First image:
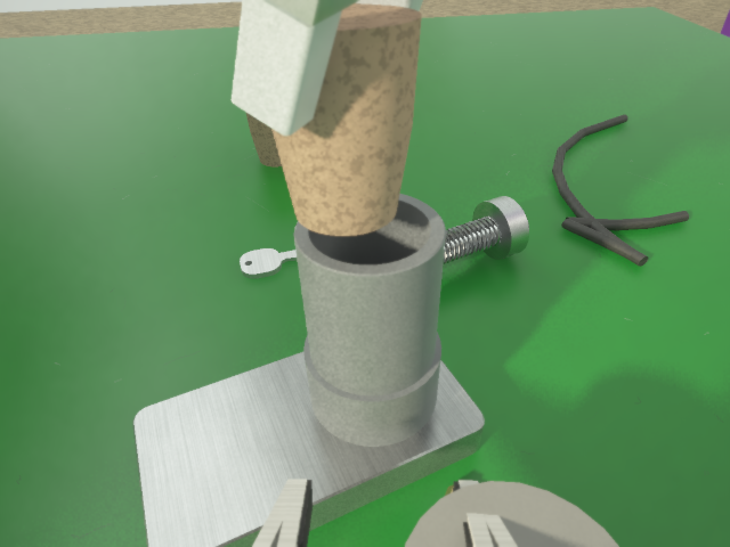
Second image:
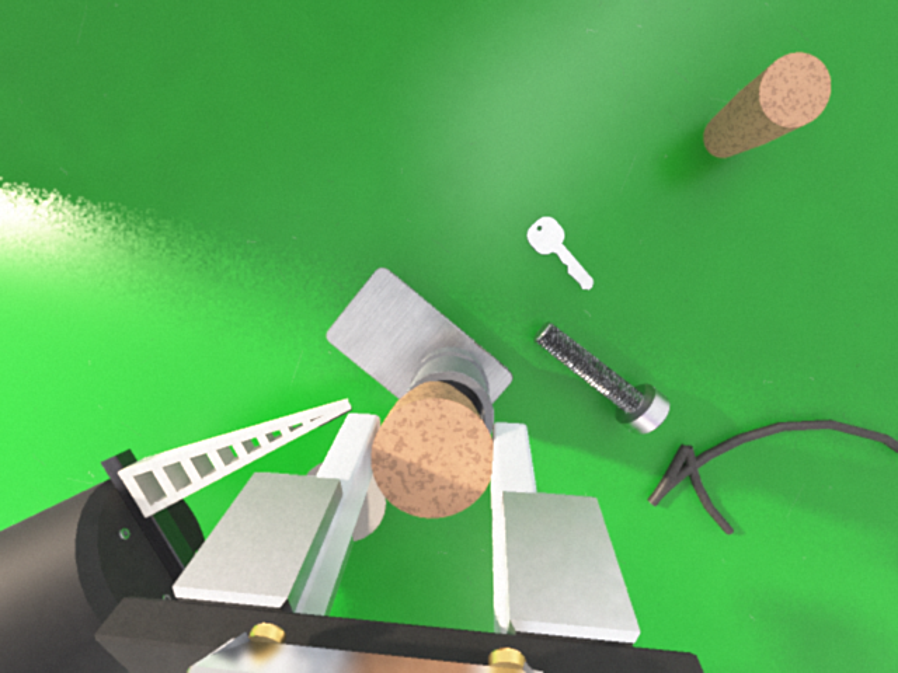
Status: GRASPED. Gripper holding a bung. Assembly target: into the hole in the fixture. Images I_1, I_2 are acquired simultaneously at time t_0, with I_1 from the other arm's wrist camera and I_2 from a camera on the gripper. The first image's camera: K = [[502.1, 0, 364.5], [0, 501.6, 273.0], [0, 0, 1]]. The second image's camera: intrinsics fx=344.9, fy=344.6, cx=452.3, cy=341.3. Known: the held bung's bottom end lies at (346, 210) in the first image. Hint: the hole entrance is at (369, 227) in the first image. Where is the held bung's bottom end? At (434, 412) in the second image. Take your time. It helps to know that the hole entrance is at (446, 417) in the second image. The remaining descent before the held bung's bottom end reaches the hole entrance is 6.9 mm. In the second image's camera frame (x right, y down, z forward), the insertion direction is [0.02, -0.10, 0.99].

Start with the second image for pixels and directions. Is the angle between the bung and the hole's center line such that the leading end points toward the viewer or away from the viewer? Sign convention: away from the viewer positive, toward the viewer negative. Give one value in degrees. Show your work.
Leading end at (434, 412)
30 mm back along its center line: (433, 439)
If it were straight, that would be at (428, 441)
The difference has a component of 2.6 px toward the viewer
At about 3.04 px/mm, that's 2.6 / 3.04 = 0.9 mm
Its rear end leans asin(0.9 / 30) = 2° that way, so its leading end points away from the viewer
Answer: 2
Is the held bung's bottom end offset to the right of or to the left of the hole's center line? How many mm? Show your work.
Leading end at (434, 412), hole at (446, 417)
Gap along the axis ≈ 6.9 mm
Pushed straight in, it lands at (435, 407)
Its miss has a component of 12.1 px to the left
Scale that way ≈ 2.36 px/mm
Offset = 12.1 / 2.36 = 5.1 mm
Answer: left, 5.1 mm
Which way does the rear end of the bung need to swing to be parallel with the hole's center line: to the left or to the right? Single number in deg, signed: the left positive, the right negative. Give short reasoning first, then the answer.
Leading end at (434, 412)
30 mm back along its center line: (433, 439)
If it were straight, that would be at (428, 441)
The difference has a component of 5.5 px to the right
At about 3.15 px/mm, that's 5.5 / 3.15 = 1.7 mm
Its rear end leans asin(1.7 / 30) = 3° that way, so its leading end points to the left
Answer: 3
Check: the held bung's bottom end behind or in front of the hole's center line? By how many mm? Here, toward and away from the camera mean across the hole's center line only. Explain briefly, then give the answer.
The second image: leading end at (434, 412), hole at (446, 417)
The first image: leading end at (346, 210), hole at (369, 227)
Let g be the gap along the axis, d the offset away from the second image's camera, and s the offset to the right in the second image
s ≈ -5.1 mm
In the second image it looks -1.5 mm out along the axis: 0.31 g + 0.95 d + 0.05 s = -1.5
In the first image it looks 4.6 mm out along the axis: 0.83 g - 0.32 d + 0.45 s = 4.6
Solving: g = 6.9 mm, d = -3.6 mm
Answer: in front, 3.6 mm
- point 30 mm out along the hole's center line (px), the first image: (366, 118)
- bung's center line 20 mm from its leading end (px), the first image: (342, 133)
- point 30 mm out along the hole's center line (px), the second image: (443, 445)
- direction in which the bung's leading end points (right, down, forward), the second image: [-0.04, -0.08, 1.00]
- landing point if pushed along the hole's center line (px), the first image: (347, 232)
